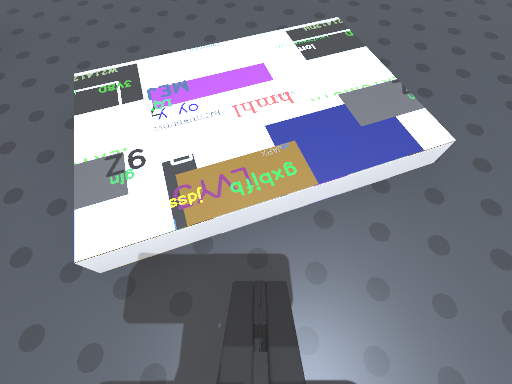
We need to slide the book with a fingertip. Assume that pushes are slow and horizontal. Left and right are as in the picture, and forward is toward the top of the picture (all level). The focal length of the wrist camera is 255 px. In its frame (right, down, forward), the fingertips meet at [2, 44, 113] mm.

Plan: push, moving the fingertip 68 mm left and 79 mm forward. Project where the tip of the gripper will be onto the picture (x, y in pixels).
[145, 151]

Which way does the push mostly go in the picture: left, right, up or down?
up

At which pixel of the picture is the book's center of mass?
[245, 116]

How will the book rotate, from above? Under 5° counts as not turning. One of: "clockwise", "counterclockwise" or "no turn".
clockwise

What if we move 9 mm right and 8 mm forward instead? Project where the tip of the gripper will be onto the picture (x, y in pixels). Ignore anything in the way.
[280, 274]

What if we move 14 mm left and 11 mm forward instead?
[229, 266]
